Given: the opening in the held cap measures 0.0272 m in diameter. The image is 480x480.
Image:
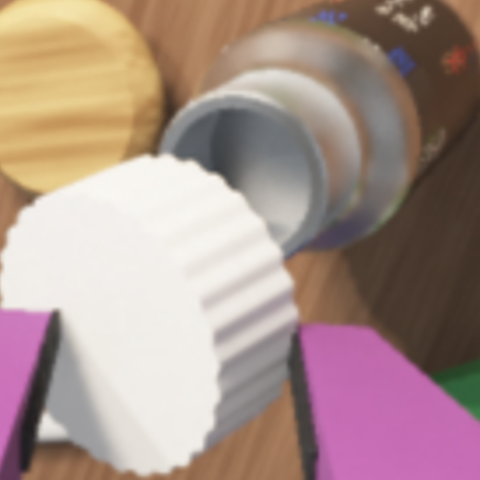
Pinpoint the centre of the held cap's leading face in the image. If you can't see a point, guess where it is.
x=184, y=291

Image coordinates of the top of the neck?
x=238, y=181

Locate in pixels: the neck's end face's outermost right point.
x=323, y=190

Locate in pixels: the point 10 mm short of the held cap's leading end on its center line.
x=126, y=322

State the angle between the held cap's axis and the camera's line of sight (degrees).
47°

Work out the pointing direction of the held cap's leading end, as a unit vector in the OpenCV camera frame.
[0.67, -0.27, 0.70]

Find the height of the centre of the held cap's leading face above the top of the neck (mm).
38.1 mm

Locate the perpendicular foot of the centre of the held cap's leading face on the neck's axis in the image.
x=129, y=257

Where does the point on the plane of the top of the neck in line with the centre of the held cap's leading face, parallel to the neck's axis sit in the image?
x=284, y=208

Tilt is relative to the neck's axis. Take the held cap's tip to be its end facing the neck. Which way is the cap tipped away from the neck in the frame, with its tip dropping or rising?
rising

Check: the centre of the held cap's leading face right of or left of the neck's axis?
Right

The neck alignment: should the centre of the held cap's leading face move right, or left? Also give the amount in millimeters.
Left, 7.0 mm

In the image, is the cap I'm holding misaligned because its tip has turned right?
Yes

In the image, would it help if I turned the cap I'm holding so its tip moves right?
No

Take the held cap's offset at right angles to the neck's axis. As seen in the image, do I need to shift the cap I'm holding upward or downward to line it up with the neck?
upward
